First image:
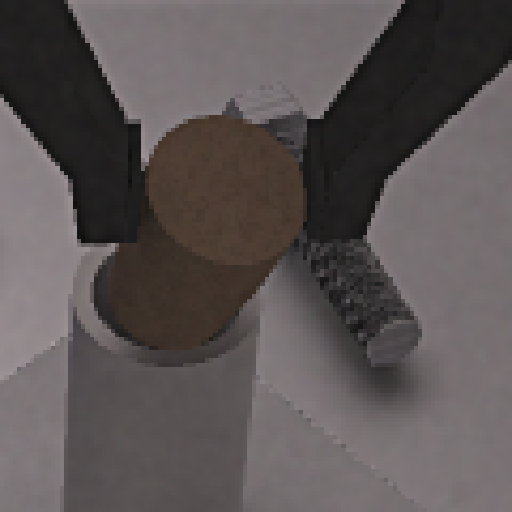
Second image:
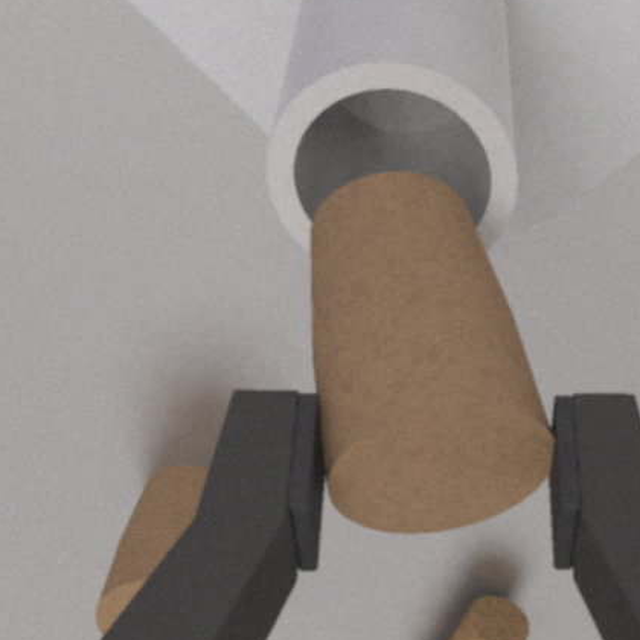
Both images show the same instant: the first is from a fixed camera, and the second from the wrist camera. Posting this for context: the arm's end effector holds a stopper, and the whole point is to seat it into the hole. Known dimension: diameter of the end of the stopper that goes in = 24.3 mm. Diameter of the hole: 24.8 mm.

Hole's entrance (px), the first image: (167, 293)
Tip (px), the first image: (167, 295)
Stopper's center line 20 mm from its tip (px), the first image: (199, 239)
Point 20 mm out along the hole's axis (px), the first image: (173, 209)
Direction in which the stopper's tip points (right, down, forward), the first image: [-0.26, 0.53, 0.81]
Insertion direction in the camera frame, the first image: [-0.06, 0.74, 0.67]
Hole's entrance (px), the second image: (393, 181)
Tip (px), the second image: (390, 230)
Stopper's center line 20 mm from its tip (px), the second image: (418, 354)
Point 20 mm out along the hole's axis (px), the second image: (387, 269)
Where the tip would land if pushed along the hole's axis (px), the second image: (391, 211)
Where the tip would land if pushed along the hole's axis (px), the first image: (166, 313)
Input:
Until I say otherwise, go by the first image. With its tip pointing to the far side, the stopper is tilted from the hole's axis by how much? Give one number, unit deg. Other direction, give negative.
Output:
14
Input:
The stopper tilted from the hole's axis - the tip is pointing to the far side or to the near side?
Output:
Far side
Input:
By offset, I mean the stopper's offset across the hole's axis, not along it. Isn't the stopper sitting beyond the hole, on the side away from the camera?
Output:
No
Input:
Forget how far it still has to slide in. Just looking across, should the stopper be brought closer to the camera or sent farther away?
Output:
farther away
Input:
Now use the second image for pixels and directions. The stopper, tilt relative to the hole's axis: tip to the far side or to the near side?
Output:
Near side
